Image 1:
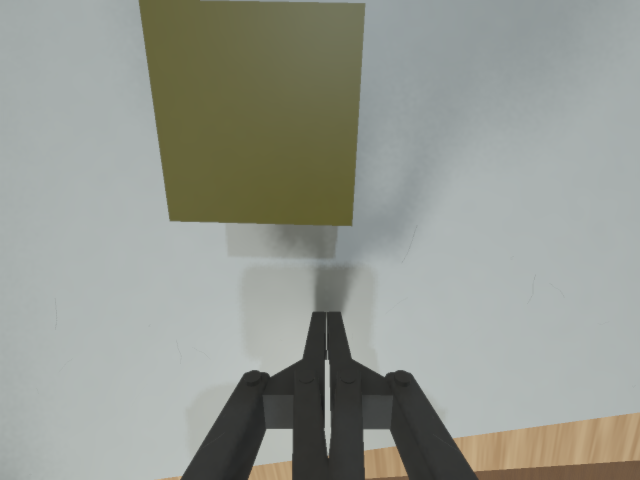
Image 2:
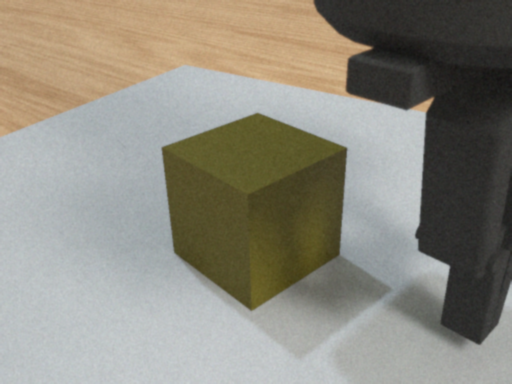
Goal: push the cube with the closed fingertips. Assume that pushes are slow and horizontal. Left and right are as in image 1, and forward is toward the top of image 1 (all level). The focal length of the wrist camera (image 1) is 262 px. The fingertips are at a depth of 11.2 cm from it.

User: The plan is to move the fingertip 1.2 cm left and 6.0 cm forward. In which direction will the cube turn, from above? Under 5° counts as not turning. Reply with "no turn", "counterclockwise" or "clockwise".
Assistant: no turn

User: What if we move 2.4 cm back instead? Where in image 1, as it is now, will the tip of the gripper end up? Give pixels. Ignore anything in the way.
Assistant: (326, 369)

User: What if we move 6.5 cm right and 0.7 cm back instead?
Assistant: (476, 340)

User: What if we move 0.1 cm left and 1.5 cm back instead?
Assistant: (325, 354)

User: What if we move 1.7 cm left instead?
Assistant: (287, 323)

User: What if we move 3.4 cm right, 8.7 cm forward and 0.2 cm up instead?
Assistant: (433, 96)
